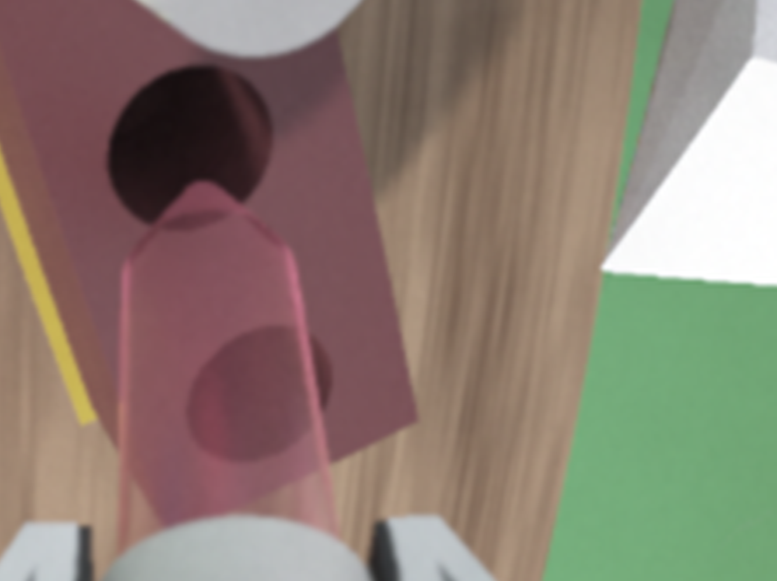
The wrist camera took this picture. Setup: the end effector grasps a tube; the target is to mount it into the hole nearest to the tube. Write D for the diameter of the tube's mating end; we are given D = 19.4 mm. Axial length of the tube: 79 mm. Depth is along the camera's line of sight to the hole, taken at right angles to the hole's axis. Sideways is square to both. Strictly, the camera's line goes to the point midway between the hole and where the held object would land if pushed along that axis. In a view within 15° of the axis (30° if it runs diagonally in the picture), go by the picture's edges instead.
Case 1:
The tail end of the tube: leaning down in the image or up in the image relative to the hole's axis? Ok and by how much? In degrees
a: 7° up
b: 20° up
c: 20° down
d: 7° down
c
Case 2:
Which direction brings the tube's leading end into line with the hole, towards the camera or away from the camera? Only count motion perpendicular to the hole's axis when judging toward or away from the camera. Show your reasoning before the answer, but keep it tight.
Leading end at (203, 198), hole at (192, 149)
Gap along the axis ≈ 2.4 mm
Pushed straight in, it lands at (195, 191)
Its miss has a component of 32.1 px away from the camera
Scale that way ≈ 7.01 px/mm
Offset = 32.1 / 7.01 = 4.6 mm
=> Towards
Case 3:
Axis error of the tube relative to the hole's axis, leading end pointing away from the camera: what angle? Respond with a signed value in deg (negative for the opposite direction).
6
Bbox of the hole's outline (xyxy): [107, 64, 272, 231]
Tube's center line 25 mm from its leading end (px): (212, 324)
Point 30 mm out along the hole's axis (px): (297, 249)
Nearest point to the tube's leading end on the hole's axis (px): (199, 156)
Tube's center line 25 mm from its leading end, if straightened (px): (289, 286)
